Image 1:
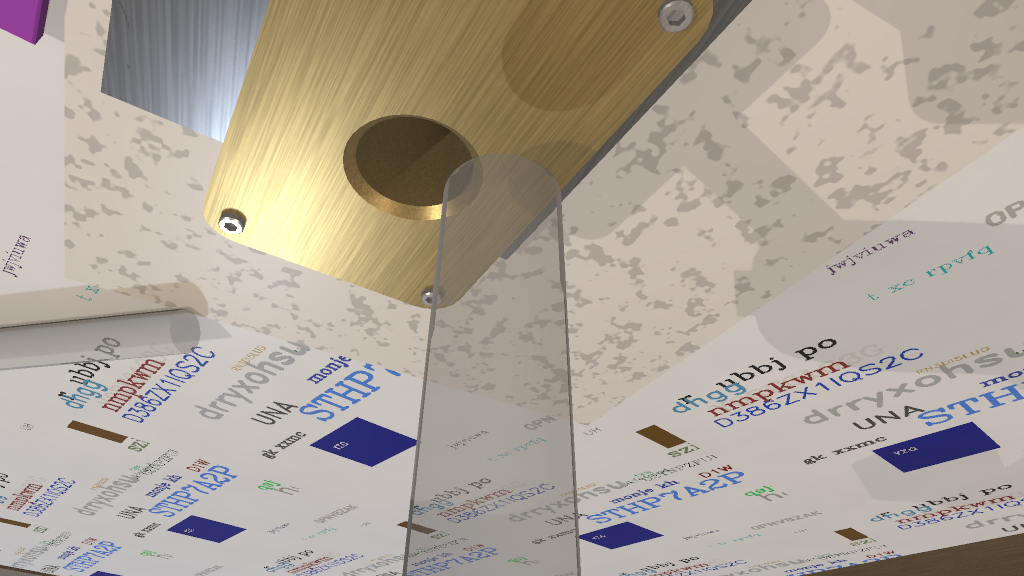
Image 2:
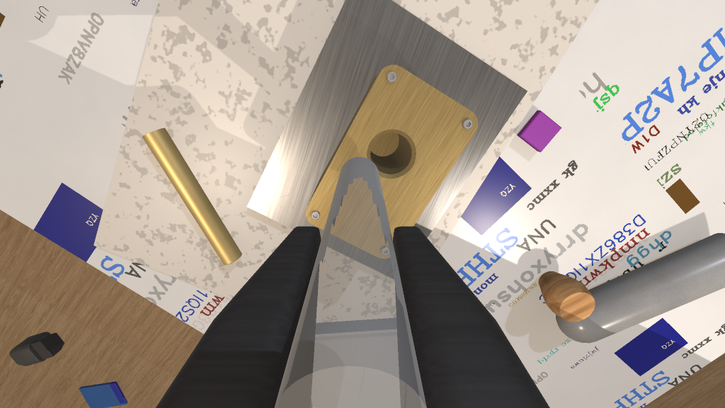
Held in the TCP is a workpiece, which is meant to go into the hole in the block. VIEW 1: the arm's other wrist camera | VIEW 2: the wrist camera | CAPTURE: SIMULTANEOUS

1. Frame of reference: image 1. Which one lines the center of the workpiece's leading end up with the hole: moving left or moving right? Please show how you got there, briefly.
Tip at (502, 194), hole at (413, 171)
Gap along the axis ≈ 11.9 mm
Pushed straight in, it lands at (505, 141)
Its miss has a component of 87.6 px right
Scale that way ≈ 6.24 px/mm
Offset = 87.6 / 6.24 = 14.0 mm
Final answer: Left
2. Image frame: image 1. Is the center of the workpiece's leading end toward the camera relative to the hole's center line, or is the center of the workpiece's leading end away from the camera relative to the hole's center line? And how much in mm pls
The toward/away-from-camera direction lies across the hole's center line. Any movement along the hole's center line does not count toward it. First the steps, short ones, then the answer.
Tip at (502, 194), hole at (413, 171)
Gap along the axis ≈ 11.9 mm
Pushed straight in, it lands at (505, 141)
Its miss has a component of 42.5 px toward the camera
Scale that way ≈ 4.75 px/mm
Offset = 42.5 / 4.75 = 8.9 mm
Final answer: 8.9 mm toward
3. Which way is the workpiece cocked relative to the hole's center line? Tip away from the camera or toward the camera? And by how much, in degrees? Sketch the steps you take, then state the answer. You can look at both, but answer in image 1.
If it were straight, the workpiece would be seen about 44° from end-on
It's seen about 43° from end-on
Its back end leans 44 - 43 = 1° toward the camera, so its tip points away from the camera
Final answer: 1 degree away
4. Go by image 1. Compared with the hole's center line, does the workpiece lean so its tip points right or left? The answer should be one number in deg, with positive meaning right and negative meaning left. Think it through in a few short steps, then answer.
Tip at (502, 194)
50 mm back along its center line: (492, 547)
If it were straight, that would be at (484, 548)
The difference has a component of 7.6 px right
At about 10.08 px/mm, that's 7.6 / 10.08 = 0.8 mm
Its back end leans asin(0.8 / 50) = 1° that way, so its tip points left
Final answer: -1
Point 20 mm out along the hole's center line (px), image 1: (397, 264)
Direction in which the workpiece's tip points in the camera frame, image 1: [0.01, -0.78, 0.62]
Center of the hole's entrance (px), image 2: (391, 154)
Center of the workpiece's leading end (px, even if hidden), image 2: (359, 175)
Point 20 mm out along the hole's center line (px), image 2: (396, 163)
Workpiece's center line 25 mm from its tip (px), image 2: (358, 192)
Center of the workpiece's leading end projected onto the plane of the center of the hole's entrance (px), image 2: (359, 169)
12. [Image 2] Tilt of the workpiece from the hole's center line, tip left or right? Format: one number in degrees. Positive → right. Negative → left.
1
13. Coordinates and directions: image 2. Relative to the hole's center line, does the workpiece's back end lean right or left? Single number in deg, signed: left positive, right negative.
1
